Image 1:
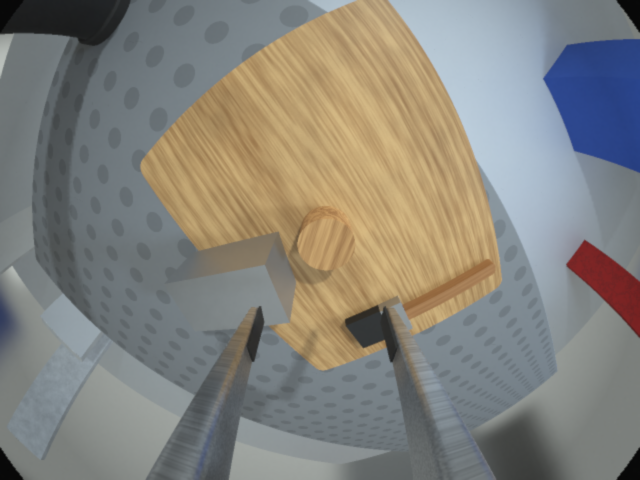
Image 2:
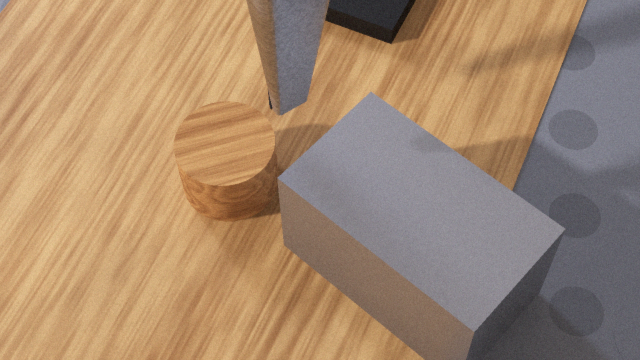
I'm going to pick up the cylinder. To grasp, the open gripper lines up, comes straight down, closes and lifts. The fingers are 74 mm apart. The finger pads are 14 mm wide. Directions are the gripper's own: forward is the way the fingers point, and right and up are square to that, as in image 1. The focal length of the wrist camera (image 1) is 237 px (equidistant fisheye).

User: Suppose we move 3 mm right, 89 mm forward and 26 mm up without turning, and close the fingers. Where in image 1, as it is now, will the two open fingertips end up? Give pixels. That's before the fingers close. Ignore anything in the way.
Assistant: [284, 222] and [367, 222]

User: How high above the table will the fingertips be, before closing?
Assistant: 17 mm

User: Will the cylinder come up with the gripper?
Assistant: Yes

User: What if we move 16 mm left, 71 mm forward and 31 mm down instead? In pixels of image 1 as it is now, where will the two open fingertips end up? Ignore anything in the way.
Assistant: [266, 286] and [344, 287]

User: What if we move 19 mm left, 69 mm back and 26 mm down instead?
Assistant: [215, 427] and [356, 439]

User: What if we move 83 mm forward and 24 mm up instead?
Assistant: [280, 226] and [365, 226]

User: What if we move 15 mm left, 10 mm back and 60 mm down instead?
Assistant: [254, 375] and [350, 378]
